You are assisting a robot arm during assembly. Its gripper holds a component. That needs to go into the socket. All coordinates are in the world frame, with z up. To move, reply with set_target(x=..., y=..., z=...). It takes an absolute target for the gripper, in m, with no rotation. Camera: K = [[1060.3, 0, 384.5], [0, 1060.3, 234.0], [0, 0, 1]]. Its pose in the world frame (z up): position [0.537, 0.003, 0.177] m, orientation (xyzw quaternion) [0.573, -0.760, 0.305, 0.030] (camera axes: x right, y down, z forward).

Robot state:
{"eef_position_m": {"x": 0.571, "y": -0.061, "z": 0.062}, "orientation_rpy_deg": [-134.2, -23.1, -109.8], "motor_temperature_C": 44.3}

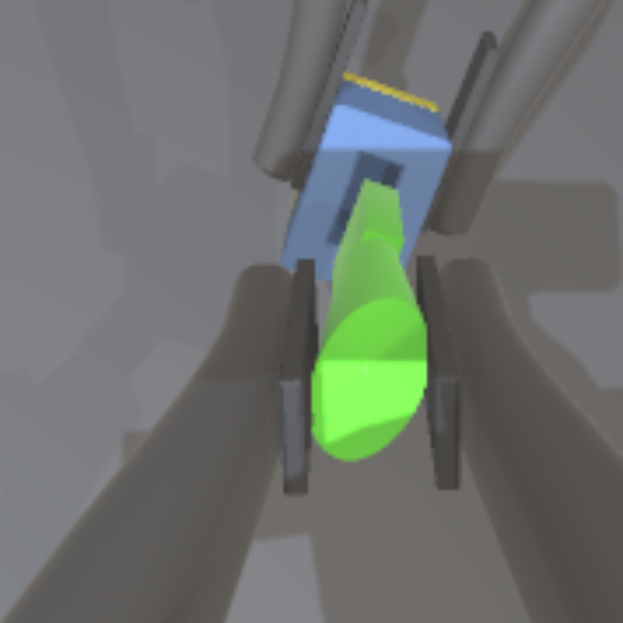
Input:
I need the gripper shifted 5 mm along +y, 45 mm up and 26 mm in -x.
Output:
set_target(x=0.545, y=-0.056, z=0.107)
